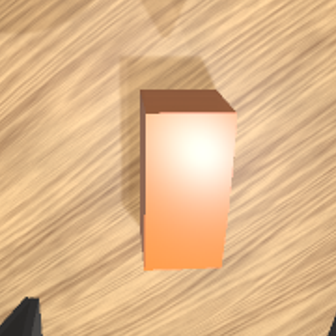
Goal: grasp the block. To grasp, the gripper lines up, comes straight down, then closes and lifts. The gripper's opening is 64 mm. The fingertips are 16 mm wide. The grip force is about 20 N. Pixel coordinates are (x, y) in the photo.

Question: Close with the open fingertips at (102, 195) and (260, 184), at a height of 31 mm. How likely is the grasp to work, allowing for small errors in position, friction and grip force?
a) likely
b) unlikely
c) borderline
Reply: a
